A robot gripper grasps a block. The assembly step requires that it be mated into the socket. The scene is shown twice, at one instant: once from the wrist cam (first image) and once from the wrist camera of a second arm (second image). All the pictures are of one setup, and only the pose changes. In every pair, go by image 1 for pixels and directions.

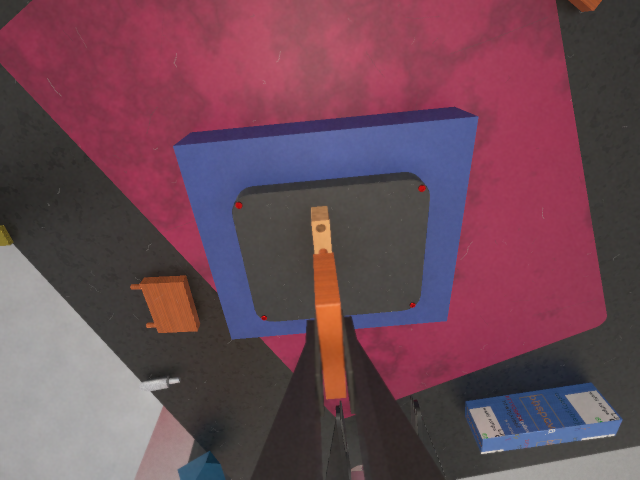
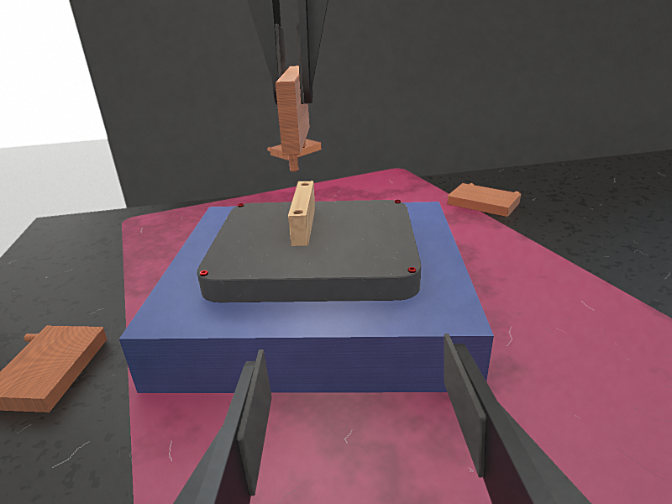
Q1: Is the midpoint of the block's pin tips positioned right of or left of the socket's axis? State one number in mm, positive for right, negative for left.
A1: 0

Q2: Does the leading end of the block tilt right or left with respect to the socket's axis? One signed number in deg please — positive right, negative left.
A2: 0

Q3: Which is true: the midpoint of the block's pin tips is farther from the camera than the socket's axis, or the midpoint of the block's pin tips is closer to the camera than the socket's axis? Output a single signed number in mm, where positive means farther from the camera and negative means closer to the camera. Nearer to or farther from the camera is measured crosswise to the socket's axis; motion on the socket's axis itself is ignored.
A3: 0
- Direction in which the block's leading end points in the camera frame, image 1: [-0.03, -0.51, 0.86]

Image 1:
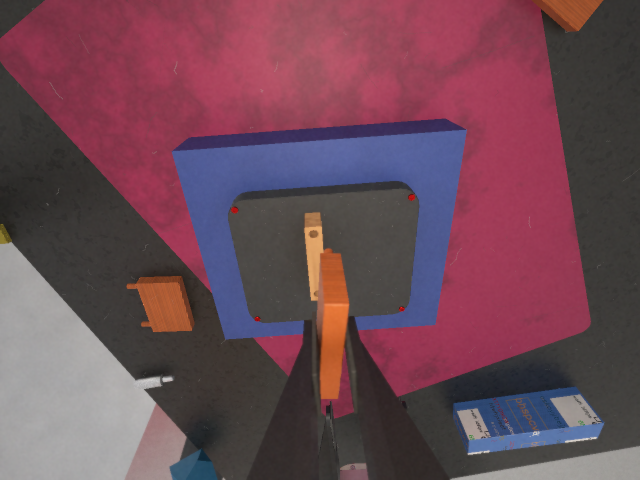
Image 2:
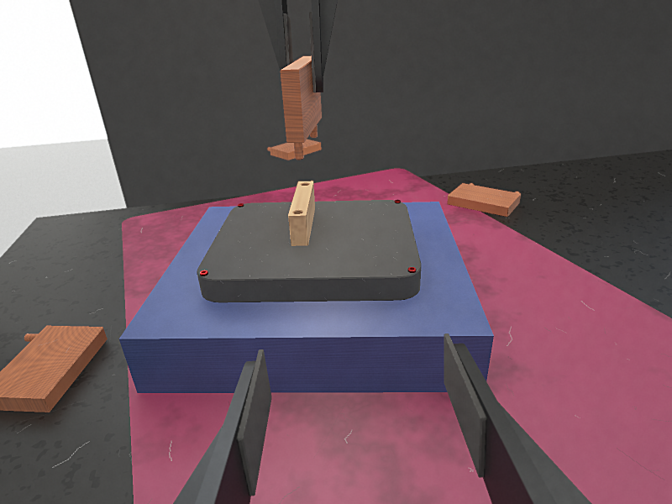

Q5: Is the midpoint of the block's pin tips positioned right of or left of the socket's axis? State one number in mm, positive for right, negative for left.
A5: 5

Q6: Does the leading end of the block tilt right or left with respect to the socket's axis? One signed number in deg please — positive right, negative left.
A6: 0

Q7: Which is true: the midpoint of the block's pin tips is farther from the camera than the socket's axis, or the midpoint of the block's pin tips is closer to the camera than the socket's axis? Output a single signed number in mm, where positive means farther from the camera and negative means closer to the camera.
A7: -6
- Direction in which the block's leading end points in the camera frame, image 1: [-0.03, -0.51, 0.86]

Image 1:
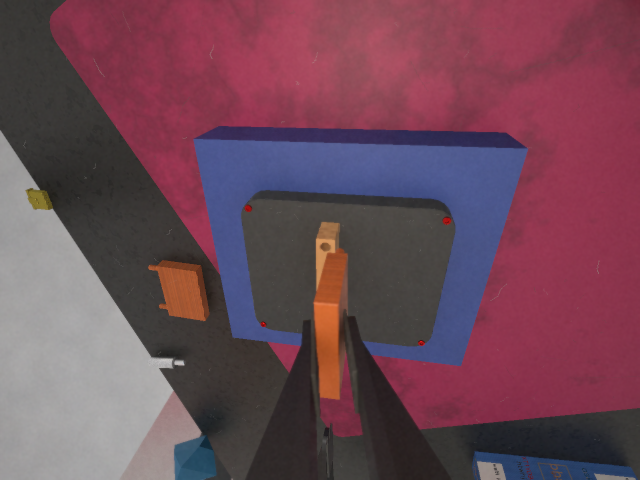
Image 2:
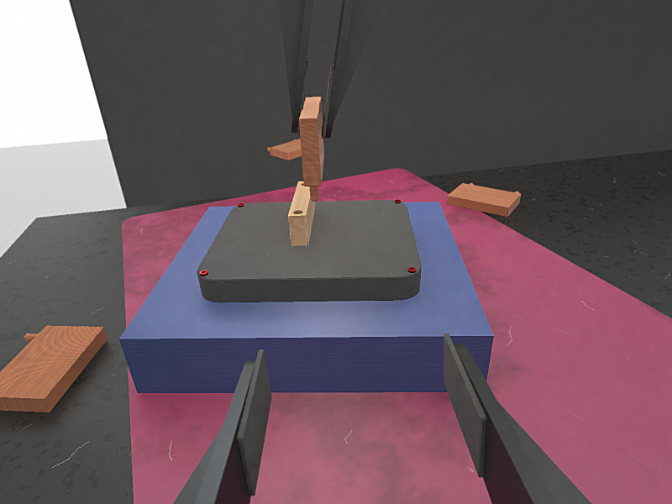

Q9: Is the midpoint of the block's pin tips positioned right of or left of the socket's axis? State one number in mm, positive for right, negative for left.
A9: 8

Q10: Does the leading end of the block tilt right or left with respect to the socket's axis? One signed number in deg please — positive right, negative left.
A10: 0

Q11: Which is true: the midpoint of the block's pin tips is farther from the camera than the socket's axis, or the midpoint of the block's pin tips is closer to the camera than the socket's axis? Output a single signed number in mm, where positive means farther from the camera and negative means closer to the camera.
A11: -3
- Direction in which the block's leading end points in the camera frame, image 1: [0.17, -0.51, 0.84]

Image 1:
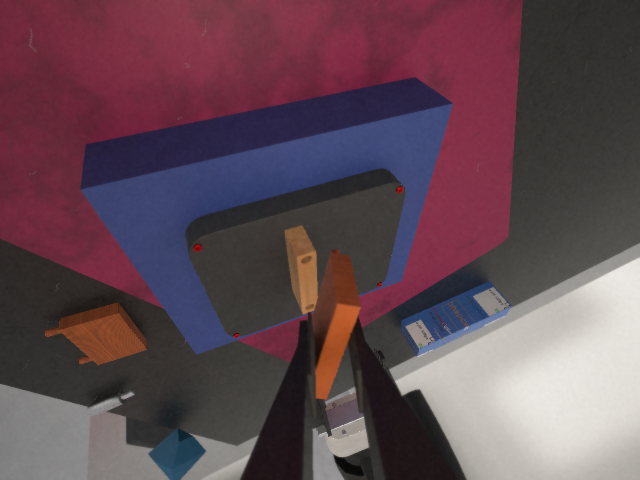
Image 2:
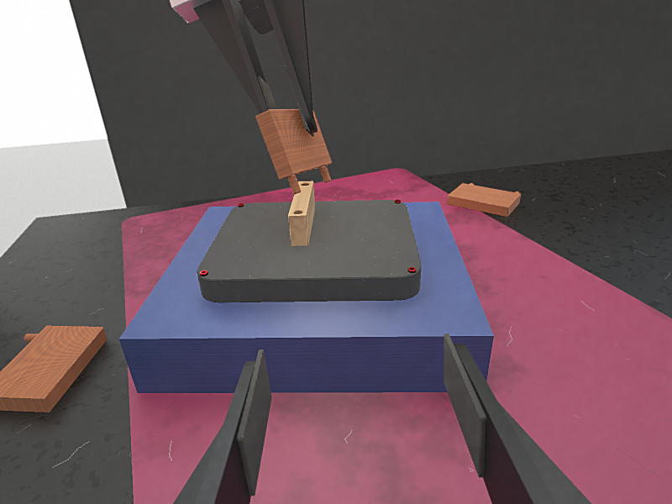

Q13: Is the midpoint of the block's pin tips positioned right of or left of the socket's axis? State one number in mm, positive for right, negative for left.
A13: 7

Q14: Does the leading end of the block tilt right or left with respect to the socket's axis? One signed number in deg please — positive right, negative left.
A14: 14

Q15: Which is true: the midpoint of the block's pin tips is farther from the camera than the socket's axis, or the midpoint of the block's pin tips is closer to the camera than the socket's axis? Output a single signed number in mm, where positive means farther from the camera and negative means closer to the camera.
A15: 0
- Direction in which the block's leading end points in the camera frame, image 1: [-0.03, -0.51, 0.86]

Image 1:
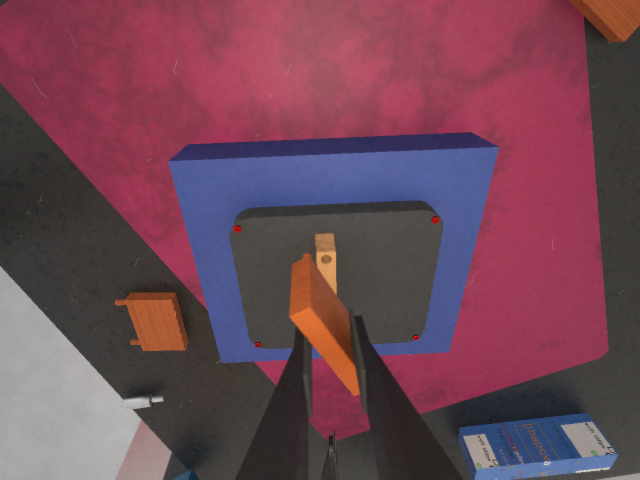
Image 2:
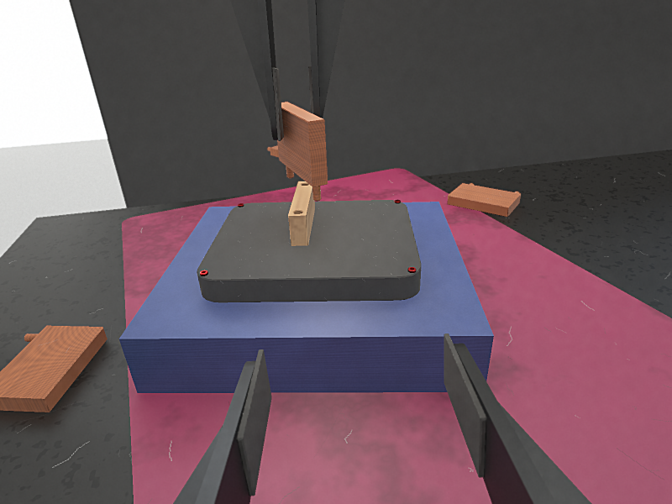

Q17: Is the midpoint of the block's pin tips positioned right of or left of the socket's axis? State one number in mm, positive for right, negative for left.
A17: 1

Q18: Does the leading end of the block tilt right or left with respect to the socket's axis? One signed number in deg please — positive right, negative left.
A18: 0

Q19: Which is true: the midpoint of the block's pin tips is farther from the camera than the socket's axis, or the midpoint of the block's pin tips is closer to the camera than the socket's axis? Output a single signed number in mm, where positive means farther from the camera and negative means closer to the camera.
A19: -7
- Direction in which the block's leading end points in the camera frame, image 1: [-0.03, -0.51, 0.86]

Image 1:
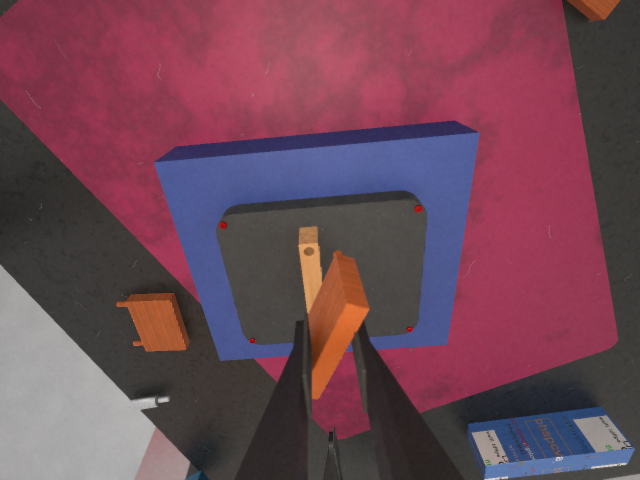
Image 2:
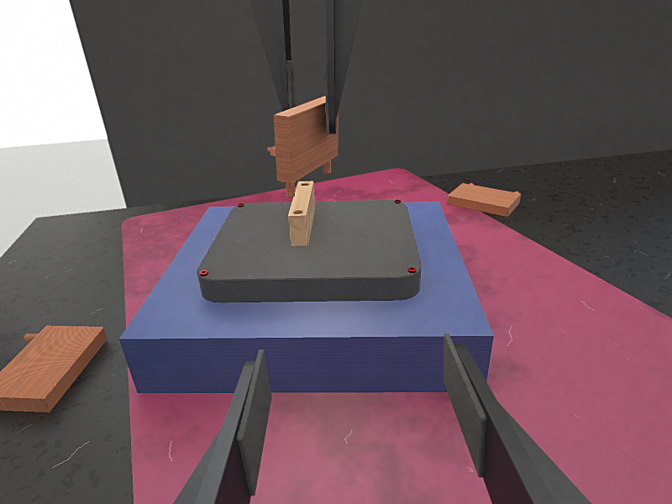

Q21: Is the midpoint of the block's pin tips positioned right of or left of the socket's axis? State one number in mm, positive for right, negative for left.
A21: 5

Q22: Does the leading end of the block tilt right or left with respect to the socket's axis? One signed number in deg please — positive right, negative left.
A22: -3

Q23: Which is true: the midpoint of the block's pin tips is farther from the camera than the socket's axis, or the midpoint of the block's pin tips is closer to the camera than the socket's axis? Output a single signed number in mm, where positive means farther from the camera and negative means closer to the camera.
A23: -4
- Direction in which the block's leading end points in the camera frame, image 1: [-0.06, -0.51, 0.86]
